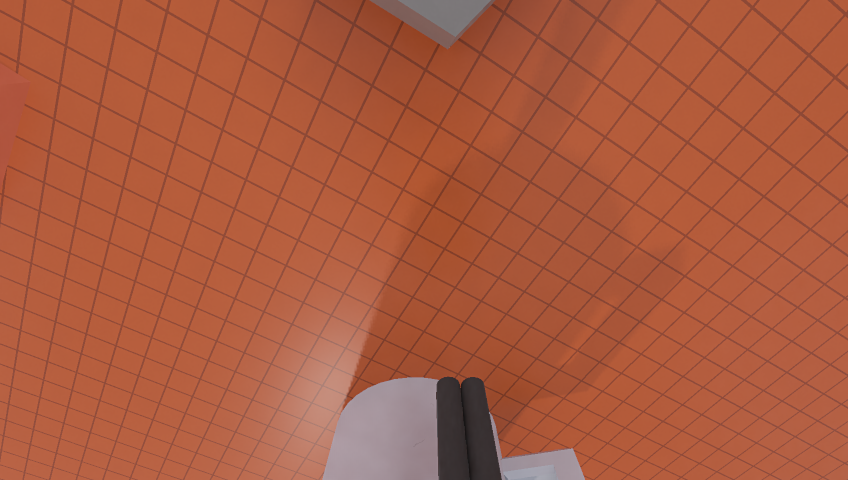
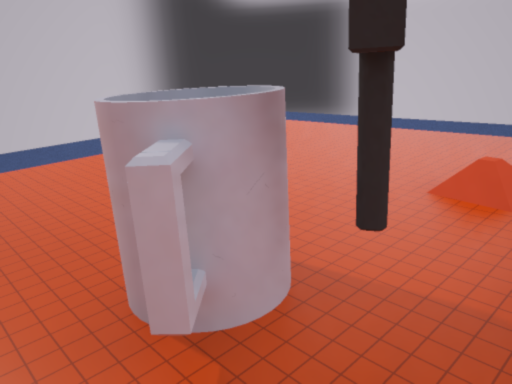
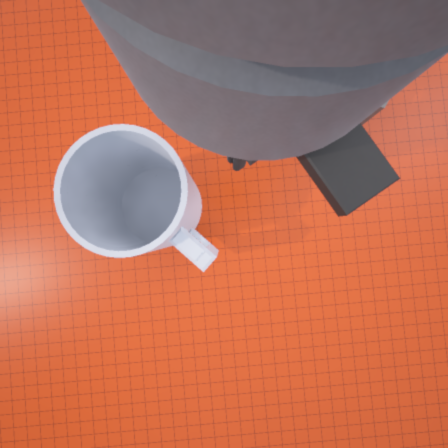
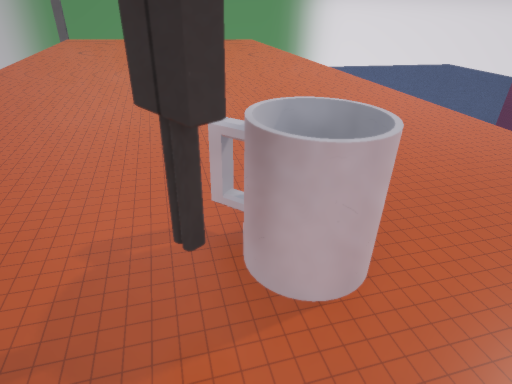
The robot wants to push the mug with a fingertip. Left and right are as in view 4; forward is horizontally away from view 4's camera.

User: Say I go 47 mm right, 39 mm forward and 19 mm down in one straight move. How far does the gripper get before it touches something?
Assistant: About 30 mm
